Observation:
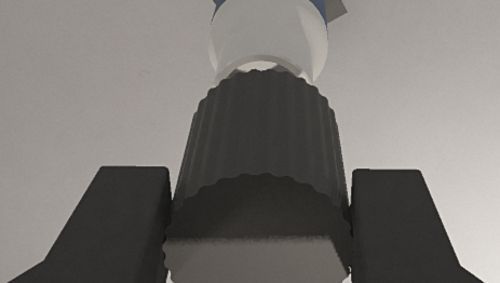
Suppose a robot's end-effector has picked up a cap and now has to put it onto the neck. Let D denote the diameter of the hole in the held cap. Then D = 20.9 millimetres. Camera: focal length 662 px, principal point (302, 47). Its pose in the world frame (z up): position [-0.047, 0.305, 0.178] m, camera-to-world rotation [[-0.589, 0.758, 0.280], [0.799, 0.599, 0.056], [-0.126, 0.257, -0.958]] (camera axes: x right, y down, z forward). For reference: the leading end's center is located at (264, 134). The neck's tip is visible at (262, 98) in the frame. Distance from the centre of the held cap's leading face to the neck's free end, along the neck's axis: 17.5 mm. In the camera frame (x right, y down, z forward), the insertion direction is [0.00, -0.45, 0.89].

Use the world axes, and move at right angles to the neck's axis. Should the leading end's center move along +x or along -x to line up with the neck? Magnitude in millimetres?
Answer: 3.5 mm +x
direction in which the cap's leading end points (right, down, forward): [-0.03, -0.41, 0.91]
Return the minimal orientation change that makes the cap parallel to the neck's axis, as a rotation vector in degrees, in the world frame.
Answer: [0, 3, -1]
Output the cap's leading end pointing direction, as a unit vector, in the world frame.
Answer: [-0.04, -0.21, -0.98]
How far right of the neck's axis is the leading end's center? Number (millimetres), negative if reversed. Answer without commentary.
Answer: 1.1
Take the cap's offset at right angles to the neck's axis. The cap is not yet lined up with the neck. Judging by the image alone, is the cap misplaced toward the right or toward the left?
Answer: Toward the right
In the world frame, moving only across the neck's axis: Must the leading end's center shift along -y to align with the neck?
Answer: no
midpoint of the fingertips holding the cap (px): (261, 206)
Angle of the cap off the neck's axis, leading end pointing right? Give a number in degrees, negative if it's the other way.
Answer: -1
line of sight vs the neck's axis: 31°
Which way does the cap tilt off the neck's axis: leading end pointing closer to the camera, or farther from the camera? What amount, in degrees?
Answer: 3° farther
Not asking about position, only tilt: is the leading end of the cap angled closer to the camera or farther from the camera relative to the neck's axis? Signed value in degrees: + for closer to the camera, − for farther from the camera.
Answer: -3
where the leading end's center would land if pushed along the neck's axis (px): (269, 83)
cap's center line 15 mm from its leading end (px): (262, 186)
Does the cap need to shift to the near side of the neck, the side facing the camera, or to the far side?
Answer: far
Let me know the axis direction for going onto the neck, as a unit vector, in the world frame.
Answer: [-0.09, -0.22, -0.97]
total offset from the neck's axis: 3.6 mm
